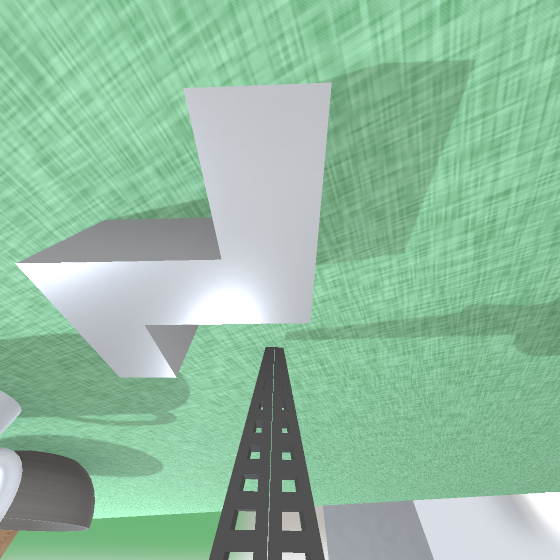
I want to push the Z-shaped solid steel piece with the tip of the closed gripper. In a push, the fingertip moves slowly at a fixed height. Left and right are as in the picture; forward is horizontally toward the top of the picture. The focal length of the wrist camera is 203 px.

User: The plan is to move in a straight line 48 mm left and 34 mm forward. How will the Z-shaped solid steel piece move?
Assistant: It slides, and turns clockwise by about 25° (seen from above).

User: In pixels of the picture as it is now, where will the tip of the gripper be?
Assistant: [155, 299]
